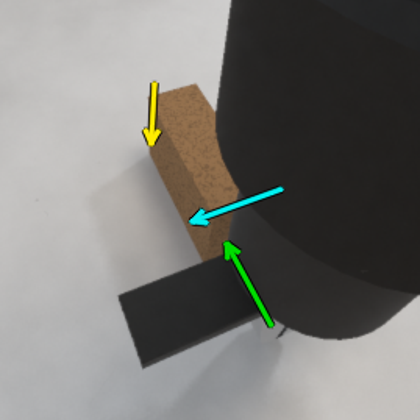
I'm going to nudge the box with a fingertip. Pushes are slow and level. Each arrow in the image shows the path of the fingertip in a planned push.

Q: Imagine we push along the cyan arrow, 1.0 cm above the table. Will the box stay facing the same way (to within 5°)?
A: No.
